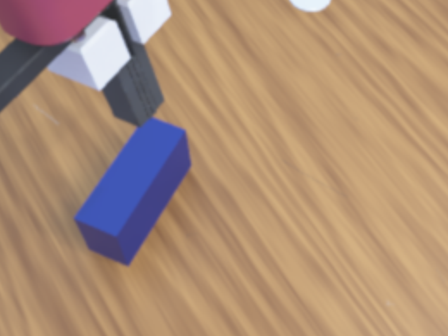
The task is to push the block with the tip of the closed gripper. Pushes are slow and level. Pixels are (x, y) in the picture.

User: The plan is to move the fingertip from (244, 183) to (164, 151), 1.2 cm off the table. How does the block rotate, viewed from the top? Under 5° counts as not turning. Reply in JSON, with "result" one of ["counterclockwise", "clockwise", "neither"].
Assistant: {"result": "counterclockwise"}
